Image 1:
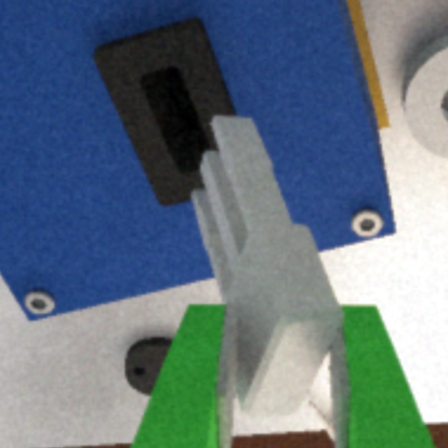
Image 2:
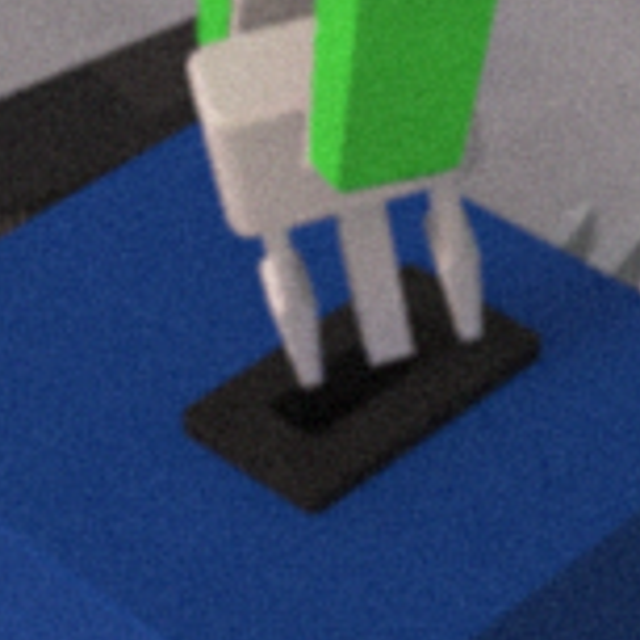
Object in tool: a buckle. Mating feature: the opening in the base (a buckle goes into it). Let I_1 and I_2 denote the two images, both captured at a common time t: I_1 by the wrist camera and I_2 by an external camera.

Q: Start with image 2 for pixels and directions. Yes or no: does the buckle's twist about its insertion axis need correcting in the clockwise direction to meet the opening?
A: No
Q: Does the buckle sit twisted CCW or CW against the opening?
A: It sits twisted 32° CW.
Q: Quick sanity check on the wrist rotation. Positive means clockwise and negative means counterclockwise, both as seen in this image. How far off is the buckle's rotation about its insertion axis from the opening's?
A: 32°
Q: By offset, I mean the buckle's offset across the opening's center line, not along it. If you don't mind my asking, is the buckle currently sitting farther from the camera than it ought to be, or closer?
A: closer
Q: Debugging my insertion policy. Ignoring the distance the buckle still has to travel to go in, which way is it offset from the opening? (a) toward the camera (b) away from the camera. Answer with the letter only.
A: a
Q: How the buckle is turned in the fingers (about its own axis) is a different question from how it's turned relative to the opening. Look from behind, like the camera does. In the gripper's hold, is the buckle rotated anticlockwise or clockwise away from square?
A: It's rotated clockwise by 17 degrees.
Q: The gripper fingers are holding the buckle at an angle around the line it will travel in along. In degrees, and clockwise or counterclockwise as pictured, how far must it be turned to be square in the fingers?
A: 17 degrees, counterclockwise
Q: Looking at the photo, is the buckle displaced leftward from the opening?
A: No
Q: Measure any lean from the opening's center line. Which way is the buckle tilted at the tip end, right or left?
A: Right
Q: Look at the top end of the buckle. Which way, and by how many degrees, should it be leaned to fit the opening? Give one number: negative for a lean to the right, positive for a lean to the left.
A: -4°
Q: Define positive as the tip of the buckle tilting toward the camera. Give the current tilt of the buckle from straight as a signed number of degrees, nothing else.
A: -19
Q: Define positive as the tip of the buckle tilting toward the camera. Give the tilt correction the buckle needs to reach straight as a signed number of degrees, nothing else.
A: 19
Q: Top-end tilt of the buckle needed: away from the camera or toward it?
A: The top end needs tilting 19° away from the camera.
